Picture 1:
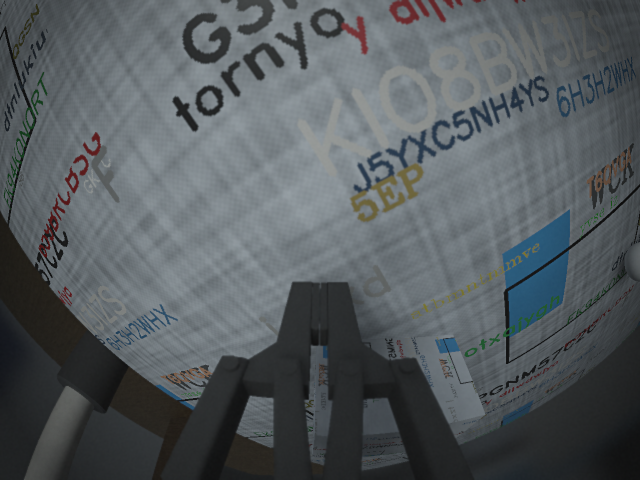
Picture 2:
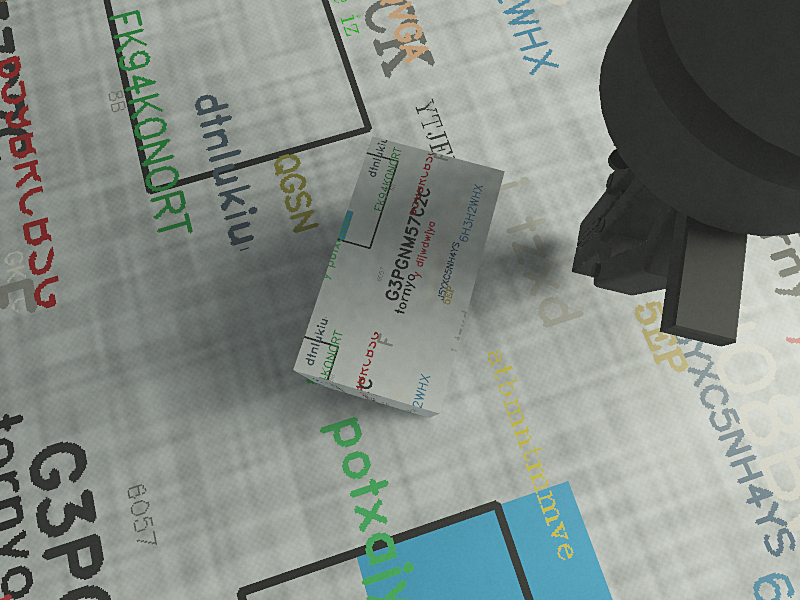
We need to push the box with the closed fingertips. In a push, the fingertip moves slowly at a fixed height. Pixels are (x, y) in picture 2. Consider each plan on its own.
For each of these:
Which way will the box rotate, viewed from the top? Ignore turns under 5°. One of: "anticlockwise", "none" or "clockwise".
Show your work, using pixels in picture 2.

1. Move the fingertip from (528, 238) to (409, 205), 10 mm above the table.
Center of mass: (403, 288)
Looking along the push, its line passes 37 mm right of the center of mass.
Pushing on the right turns it counterclockwise.
Answer: anticlockwise

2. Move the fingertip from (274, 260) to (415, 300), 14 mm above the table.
Center of mass: (403, 288)
The line of the push goes through the center of mass.
That leaves almost no lever to turn it.
Answer: none

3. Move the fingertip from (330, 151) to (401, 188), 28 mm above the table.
Center of mass: (403, 288)
Looking along the push, its line passes 31 mm left of the center of mass.
Pushing on the left turns it clockwise.
Answer: clockwise
